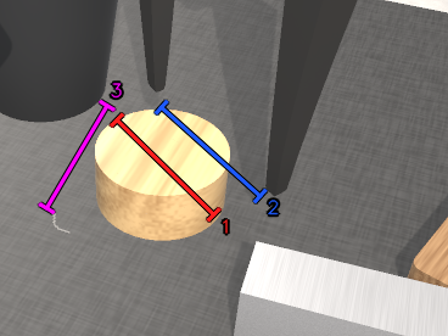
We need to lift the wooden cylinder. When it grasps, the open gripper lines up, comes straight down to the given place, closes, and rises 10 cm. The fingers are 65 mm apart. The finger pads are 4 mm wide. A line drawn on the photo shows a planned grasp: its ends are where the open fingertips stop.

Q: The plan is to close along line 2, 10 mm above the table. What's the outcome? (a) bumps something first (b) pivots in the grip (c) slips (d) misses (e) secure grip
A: c
